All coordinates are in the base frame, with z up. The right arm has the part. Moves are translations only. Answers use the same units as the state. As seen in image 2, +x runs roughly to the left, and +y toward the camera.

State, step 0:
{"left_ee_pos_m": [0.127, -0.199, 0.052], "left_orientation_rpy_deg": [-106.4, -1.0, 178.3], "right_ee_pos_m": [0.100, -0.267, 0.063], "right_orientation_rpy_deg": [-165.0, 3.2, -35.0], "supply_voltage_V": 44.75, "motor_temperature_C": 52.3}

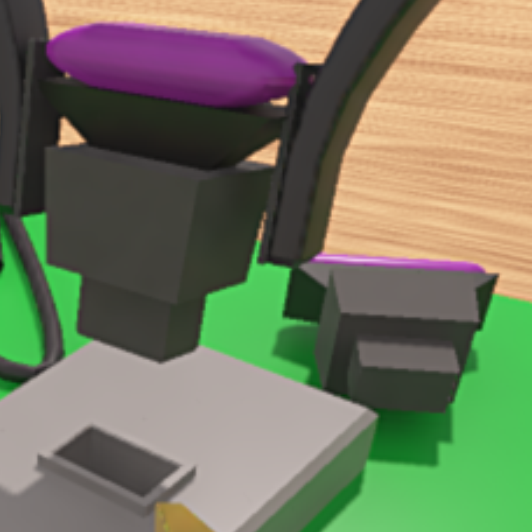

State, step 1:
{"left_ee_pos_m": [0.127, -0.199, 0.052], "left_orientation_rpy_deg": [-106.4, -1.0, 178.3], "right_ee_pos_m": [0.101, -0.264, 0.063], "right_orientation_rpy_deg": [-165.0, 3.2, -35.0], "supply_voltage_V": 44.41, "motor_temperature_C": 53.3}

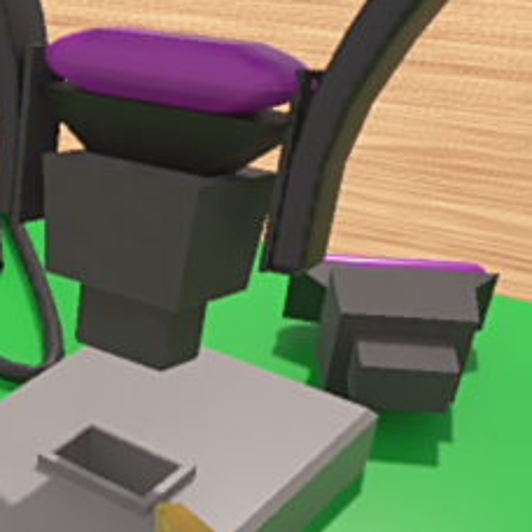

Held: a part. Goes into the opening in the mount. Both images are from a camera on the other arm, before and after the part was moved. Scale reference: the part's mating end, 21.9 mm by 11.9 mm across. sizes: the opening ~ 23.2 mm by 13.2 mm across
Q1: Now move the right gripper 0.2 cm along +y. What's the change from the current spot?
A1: [0.000, 0.002, 0.000]
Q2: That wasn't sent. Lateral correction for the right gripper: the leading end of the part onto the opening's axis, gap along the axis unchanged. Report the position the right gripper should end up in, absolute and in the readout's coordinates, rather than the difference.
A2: [0.104, -0.259, 0.063]
